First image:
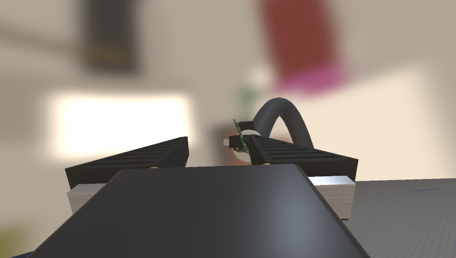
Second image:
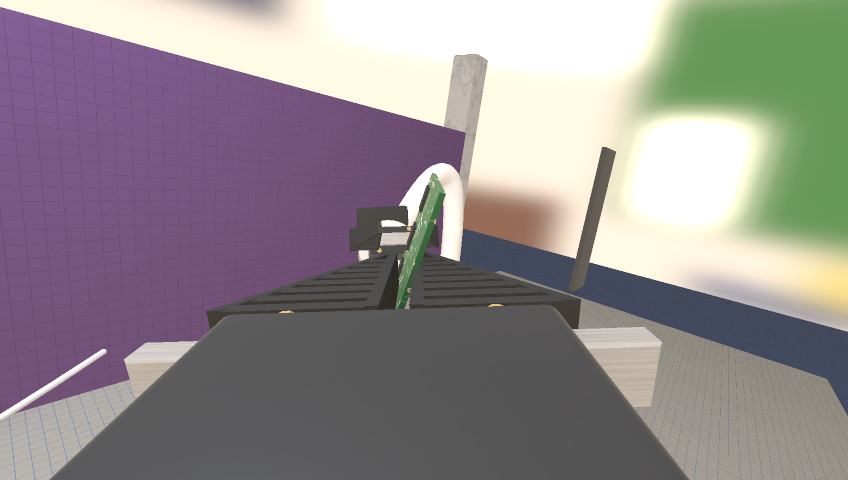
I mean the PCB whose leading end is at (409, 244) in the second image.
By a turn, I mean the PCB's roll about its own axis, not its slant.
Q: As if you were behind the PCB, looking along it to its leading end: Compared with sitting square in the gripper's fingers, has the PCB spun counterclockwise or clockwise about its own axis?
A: clockwise
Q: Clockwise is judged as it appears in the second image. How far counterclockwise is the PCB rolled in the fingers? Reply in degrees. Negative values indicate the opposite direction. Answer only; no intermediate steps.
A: -21
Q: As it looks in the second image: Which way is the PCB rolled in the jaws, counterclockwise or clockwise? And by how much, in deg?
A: 21° clockwise
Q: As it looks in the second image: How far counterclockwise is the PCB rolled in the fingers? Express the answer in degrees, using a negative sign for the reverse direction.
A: -21
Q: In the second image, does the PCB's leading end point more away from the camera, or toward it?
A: away
